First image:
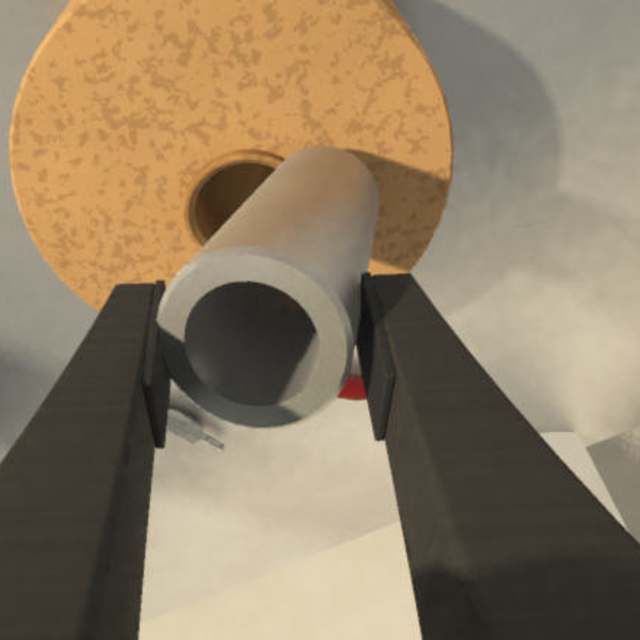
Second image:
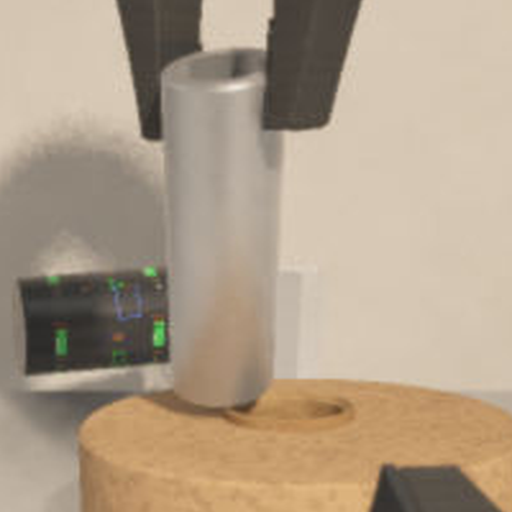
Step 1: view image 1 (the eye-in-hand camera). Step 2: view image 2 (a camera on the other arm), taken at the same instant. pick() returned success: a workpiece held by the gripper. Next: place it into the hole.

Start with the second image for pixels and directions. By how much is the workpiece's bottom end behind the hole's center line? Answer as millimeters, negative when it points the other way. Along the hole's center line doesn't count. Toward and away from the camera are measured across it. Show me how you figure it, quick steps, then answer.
The second image: tip at [221, 378], hole at [288, 405]
The first image: tip at [321, 203], hole at [249, 216]
Let g be the gap along the axis, d the offset away from the second image's camera, and s the offset to the right in the second image
s ≈ -21.0 mm
In the second image it looks 8.5 mm out along the axis: 0.97 g + 0.23 d + 0.01 s = 8.5
In the first image it looks 20.8 mm across the axis (right is positive): 0.63 d - 0.78 s = 20.8
Solving: g = 7.3 mm, d = 7.0 mm
So: 7.0
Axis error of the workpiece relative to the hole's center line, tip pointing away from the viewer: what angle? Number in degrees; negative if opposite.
21
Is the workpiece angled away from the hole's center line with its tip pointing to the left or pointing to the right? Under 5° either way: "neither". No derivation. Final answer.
neither
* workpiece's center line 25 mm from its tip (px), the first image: [309, 227]
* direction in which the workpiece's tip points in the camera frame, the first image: [0.22, -0.42, 0.88]
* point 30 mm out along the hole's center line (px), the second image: [293, 307]
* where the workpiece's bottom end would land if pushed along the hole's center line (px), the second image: [221, 400]
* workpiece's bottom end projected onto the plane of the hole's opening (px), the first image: [319, 191]
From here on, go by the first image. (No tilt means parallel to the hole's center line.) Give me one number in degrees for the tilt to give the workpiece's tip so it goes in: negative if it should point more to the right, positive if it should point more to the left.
+11°
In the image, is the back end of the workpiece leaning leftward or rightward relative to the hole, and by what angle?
Leftward, 11°
